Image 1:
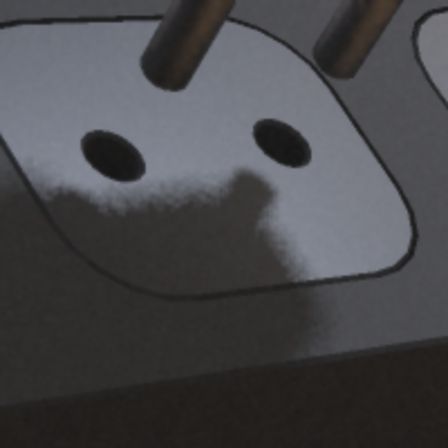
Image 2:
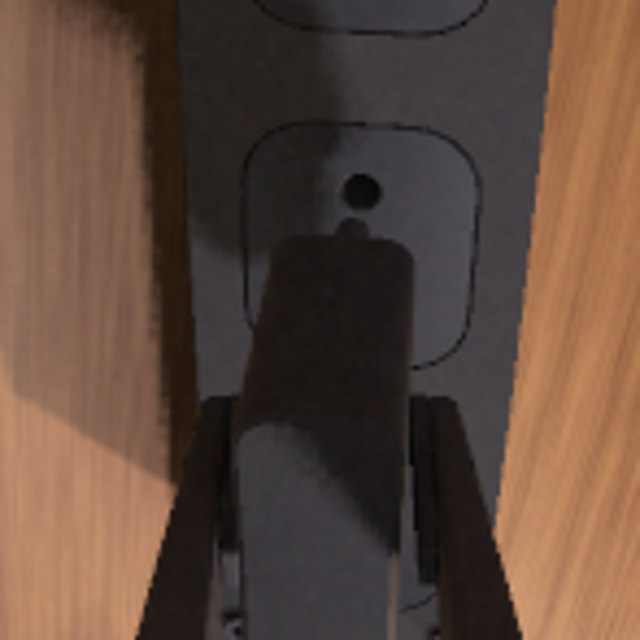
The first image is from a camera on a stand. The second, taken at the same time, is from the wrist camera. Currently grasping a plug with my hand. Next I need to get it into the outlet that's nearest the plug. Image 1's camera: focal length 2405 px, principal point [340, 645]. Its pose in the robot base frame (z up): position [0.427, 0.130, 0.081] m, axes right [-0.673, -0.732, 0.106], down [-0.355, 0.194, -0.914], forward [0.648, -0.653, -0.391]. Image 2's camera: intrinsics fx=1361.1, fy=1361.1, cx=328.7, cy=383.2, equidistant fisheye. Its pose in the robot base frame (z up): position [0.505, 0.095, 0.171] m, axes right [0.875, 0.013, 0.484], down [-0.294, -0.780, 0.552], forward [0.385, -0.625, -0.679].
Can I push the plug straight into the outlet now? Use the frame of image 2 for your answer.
Yes. It's lined up and straight, so slide it straight in.
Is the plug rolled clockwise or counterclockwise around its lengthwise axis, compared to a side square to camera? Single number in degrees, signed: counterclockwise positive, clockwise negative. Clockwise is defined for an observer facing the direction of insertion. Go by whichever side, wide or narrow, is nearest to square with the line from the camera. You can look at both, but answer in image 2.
5.5
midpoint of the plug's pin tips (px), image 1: [249, 70]
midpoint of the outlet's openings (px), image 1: [200, 149]
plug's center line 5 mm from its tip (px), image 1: [275, 26]
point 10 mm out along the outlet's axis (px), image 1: [251, 65]
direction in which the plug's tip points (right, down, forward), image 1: [-0.46, 0.56, 0.69]
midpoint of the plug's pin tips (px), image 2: [352, 292]
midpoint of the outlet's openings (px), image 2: [358, 252]
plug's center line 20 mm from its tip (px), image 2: [339, 388]
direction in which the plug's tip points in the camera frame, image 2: [0.09, -0.62, 0.78]
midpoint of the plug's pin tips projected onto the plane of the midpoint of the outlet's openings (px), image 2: [357, 252]
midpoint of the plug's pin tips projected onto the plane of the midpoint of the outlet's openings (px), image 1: [200, 150]
